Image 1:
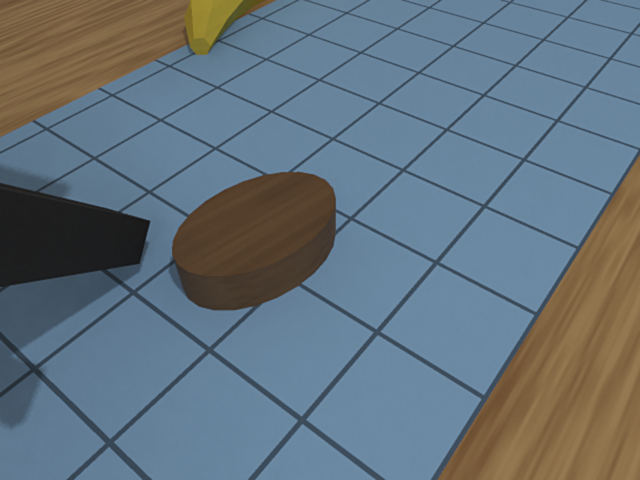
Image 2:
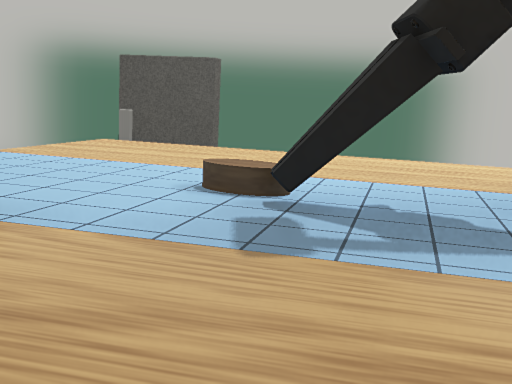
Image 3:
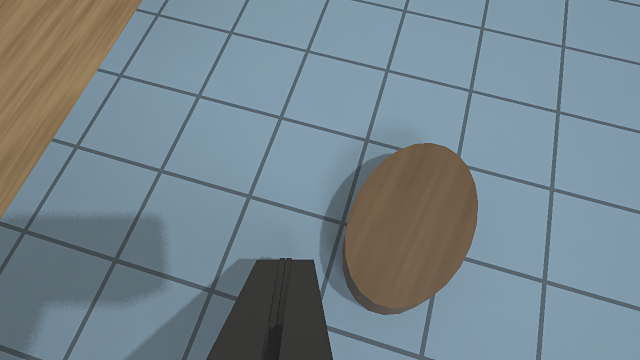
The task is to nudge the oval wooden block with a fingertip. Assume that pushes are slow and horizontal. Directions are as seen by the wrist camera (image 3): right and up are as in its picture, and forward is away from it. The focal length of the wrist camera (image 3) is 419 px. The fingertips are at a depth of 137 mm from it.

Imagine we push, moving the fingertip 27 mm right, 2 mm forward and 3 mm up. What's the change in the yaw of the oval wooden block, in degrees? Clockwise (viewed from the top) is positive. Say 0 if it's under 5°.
-14
